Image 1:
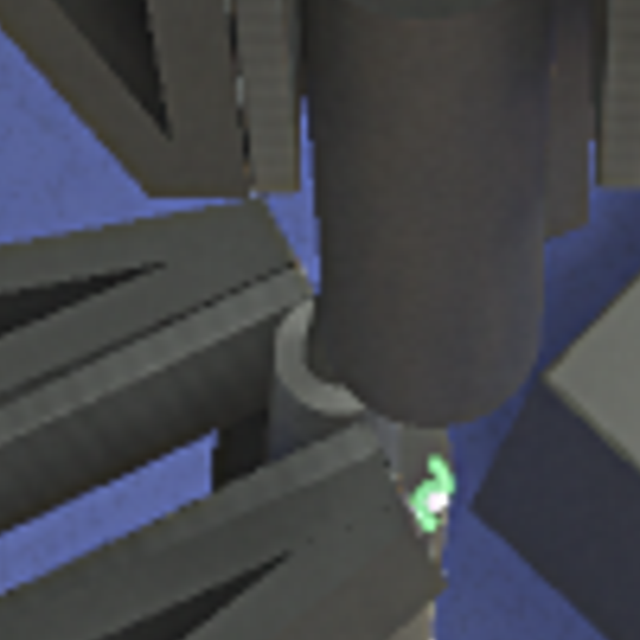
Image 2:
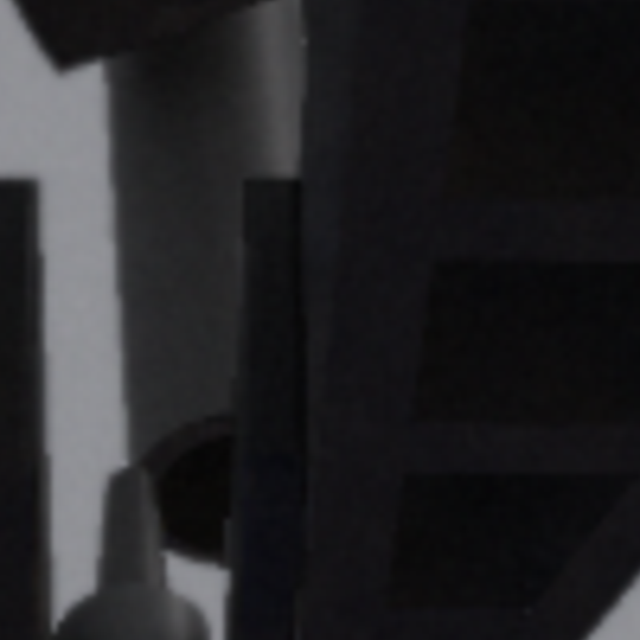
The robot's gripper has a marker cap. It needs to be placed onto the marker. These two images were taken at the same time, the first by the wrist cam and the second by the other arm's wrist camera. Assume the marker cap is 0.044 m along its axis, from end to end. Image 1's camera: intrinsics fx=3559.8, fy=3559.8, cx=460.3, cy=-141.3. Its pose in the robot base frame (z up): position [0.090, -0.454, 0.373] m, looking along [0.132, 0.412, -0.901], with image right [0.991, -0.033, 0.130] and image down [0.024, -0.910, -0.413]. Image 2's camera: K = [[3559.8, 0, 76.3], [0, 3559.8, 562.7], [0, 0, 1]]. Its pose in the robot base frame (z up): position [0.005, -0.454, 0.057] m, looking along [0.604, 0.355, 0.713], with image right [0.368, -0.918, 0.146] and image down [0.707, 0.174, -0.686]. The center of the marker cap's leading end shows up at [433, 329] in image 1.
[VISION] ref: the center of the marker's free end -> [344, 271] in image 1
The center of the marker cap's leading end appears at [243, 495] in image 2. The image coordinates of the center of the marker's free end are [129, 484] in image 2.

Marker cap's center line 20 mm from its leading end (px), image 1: [429, 156]
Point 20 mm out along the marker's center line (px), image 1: [354, 96]
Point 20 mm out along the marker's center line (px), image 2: [122, 229]
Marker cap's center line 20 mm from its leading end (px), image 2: [220, 230]
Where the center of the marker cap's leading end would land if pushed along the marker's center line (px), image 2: [245, 521]
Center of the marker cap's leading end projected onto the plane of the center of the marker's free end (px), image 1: [431, 344]
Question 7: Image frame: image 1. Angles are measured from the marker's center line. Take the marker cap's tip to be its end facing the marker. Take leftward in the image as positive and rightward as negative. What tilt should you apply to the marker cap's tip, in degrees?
3.3°
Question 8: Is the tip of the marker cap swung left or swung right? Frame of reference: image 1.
It's swung right.
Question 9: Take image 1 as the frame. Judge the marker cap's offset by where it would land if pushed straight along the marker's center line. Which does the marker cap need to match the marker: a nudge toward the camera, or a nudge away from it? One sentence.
It needs a nudge away from the camera.
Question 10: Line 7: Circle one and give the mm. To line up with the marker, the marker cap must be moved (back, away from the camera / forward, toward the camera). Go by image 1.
Back, away from the camera, 4 mm
